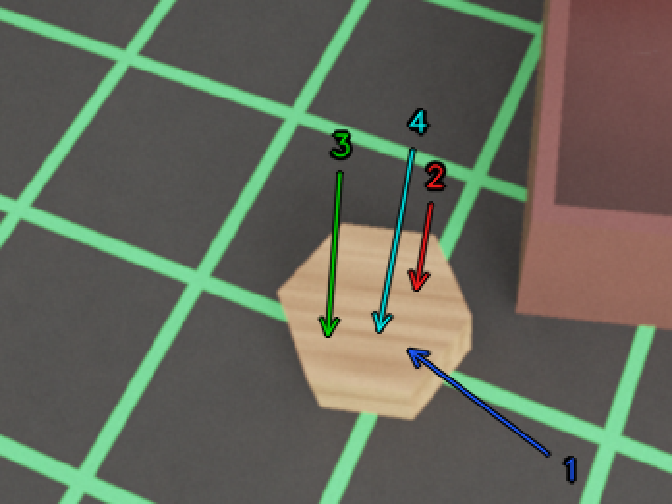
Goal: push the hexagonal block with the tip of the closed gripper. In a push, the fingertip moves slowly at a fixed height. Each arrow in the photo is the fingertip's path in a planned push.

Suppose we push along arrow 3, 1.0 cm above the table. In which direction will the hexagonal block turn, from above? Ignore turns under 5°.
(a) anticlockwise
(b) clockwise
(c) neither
a
